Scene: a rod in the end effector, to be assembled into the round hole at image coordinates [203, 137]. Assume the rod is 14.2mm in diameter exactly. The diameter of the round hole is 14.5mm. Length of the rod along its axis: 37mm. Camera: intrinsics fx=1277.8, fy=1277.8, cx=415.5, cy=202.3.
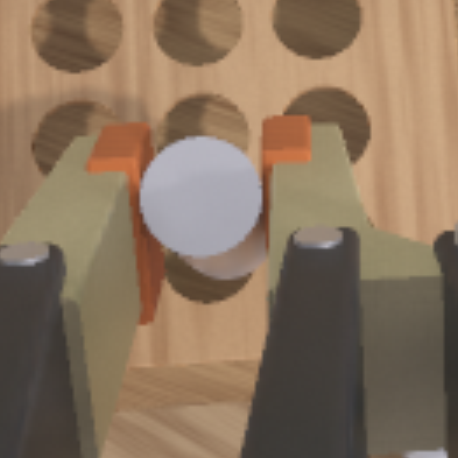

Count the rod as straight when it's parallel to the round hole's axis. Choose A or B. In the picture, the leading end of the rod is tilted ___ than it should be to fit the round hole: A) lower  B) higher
B
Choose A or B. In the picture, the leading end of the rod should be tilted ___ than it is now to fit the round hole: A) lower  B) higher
A
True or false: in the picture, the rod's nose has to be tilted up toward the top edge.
False
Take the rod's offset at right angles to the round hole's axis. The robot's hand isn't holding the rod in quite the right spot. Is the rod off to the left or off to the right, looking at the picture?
It's off to the right.
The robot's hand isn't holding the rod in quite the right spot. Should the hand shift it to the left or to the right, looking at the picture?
It should shift it to the left.
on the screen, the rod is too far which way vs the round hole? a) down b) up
a
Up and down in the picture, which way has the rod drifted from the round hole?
Down
